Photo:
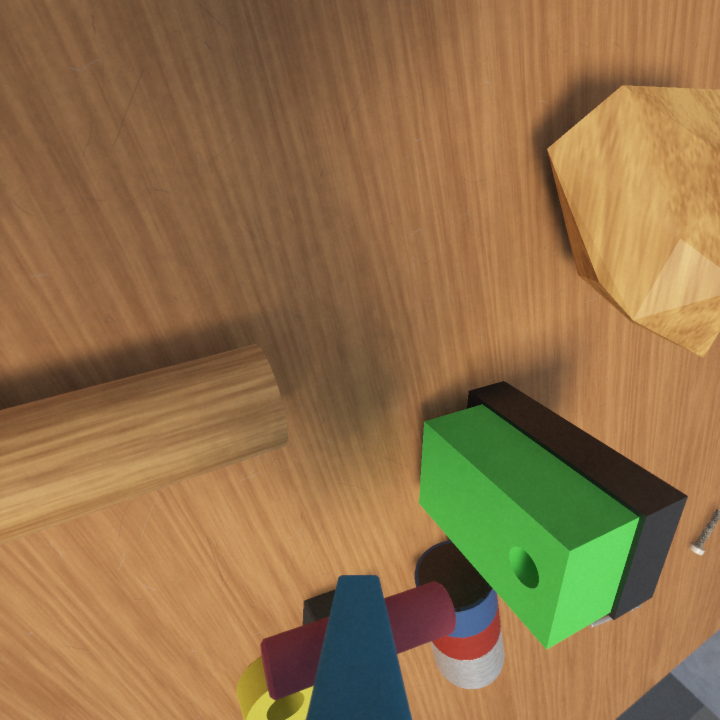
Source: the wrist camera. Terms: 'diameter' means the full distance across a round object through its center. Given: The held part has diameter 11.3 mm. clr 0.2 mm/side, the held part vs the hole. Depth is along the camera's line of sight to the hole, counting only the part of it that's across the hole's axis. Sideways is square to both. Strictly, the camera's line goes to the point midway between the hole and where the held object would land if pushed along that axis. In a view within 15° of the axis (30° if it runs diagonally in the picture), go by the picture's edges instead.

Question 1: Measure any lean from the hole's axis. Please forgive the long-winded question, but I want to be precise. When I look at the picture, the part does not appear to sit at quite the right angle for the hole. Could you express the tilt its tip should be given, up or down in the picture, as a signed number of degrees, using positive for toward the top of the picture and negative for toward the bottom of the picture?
+5°

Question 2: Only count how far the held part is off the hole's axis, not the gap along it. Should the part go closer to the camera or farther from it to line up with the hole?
Farther

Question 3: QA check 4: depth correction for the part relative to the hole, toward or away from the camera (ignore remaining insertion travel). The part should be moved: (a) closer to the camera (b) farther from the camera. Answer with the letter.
b

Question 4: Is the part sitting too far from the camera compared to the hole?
No

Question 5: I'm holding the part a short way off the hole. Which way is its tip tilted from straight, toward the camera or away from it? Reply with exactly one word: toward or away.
toward

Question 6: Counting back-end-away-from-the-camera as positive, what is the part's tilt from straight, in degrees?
3 degrees

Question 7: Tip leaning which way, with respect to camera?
Toward the camera.
